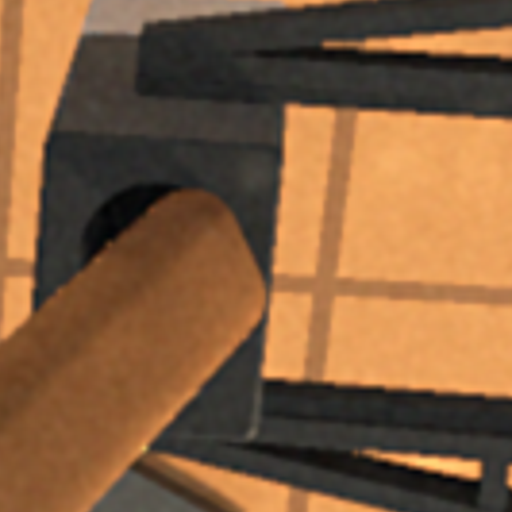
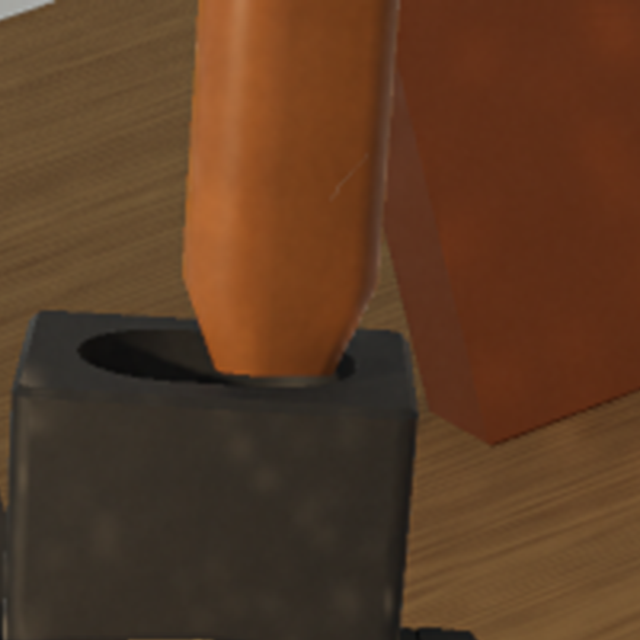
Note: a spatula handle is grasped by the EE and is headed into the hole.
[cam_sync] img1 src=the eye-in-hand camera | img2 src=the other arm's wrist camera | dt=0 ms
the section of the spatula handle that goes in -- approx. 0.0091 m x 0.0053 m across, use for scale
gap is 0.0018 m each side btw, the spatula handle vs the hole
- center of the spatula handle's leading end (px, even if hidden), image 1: (218, 252)
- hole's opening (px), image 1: (151, 289)
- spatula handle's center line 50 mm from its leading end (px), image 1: (17, 452)
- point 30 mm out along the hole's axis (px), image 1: (129, 414)
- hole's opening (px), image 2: (217, 357)
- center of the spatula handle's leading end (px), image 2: (274, 371)
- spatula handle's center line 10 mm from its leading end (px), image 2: (290, 138)
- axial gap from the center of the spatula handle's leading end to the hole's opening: 0.5 mm
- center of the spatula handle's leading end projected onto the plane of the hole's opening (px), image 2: (273, 383)
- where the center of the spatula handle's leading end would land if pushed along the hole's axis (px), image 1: (219, 251)

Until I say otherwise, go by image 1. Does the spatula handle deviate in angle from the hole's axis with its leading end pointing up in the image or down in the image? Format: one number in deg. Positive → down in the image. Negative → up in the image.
1

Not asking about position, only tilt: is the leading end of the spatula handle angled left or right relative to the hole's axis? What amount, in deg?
right, 10°

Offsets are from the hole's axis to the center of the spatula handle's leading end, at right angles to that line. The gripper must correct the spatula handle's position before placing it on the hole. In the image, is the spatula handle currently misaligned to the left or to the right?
To the right

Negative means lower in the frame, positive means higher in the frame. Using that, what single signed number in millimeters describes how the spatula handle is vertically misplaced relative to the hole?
+2.4 mm

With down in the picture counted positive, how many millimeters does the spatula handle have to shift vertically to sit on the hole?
2.4 mm

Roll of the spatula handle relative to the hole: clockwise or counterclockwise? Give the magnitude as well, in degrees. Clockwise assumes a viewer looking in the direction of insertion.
counterclockwise, 30°

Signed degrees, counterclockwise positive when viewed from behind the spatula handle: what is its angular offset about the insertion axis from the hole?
+30
